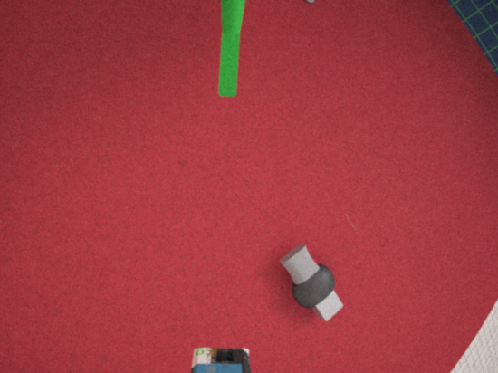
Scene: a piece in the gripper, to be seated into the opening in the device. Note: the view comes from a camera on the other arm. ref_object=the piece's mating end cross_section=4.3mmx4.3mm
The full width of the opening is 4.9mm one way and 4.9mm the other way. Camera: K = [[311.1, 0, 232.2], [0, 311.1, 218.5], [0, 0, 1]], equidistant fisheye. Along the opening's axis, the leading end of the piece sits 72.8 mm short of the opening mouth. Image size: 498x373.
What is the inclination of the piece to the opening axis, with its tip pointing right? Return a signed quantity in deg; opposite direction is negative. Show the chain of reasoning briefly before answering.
Tip at (227, 96)
20 mm back along its center line: (231, 20)
If it were straight, that would be at (229, 25)
The difference has a component of 2.4 px right
At about 3.91 px/mm, that's 2.4 / 3.91 = 0.6 mm
Its tail end leans asin(0.6 / 20) = 2° that way, so its tip points left
Answer: -2

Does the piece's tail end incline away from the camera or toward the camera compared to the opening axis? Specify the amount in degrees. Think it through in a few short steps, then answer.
Tip at (227, 96)
20 mm back along its center line: (231, 20)
If it were straight, that would be at (229, 25)
The difference has a component of 6.0 px toward the camera
At about 1.6 px/mm, that's 6.0 / 1.6 = 3.8 mm
Its tail end leans asin(3.8 / 20) = 11° that way, so its tip points away from the camera
Answer: toward, 11°

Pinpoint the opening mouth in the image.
(224, 356)

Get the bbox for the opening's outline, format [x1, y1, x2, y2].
[216, 351, 233, 361]

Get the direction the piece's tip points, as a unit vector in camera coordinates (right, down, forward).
[-0.06, 0.93, 0.35]

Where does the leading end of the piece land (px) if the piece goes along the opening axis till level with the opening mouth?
(222, 356)

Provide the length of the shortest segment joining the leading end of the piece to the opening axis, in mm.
0.7 mm

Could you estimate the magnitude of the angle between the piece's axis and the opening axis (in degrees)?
11°
